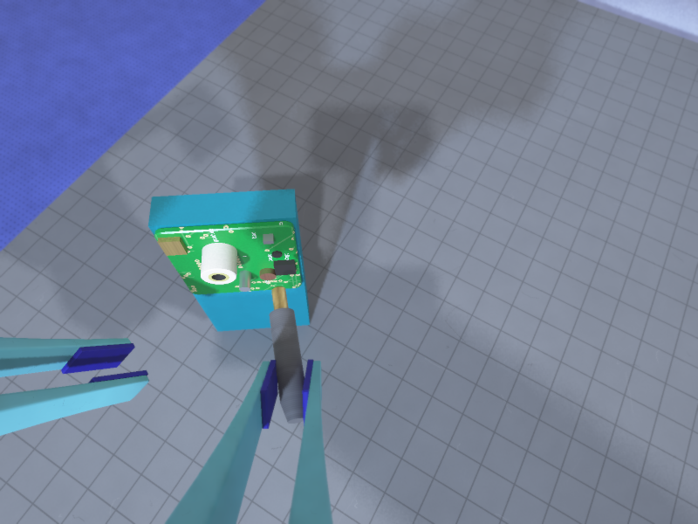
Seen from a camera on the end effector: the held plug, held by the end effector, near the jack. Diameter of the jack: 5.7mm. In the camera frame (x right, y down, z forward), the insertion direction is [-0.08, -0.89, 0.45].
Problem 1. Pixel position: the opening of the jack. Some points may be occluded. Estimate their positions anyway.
(218, 277)
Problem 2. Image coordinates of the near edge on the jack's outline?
(218, 274)
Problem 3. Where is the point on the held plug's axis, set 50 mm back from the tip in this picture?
(296, 417)
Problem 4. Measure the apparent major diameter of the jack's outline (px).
15 px
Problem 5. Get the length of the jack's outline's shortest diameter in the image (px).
6 px
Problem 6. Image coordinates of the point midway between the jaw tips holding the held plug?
(292, 376)
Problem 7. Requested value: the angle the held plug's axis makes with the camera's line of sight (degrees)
61.2 deg
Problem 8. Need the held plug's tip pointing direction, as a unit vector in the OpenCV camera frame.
[-0.19, -0.84, 0.50]
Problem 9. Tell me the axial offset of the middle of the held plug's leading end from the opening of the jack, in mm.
8.6 mm
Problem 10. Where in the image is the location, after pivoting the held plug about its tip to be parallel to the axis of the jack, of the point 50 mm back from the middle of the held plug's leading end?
(281, 421)
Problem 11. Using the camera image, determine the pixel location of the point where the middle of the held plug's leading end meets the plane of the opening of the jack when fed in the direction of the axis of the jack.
(277, 268)
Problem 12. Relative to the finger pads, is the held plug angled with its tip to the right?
no
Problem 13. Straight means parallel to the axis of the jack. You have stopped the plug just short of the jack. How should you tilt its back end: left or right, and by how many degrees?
Left, 5.5°
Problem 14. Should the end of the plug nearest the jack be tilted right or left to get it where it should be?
right
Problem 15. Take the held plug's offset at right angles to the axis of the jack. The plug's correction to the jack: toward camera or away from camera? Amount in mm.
Away from camera, 8.1 mm.
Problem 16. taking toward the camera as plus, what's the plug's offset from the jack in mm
+8.1 mm
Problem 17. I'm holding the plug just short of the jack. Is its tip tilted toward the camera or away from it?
Away from the camera.
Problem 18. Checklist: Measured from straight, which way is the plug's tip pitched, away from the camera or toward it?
The tip is pitched 4.9° away from the camera.
